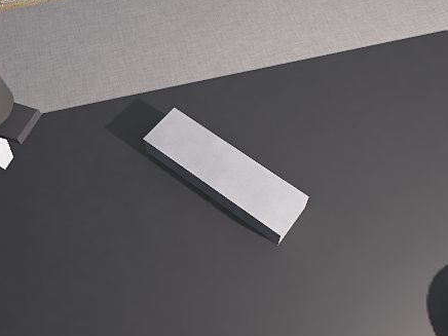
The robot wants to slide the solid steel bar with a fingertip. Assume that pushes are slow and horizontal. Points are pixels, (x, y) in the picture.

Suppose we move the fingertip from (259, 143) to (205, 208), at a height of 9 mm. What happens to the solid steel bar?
It slides, and turns clockwise by about 30° (seen from above).
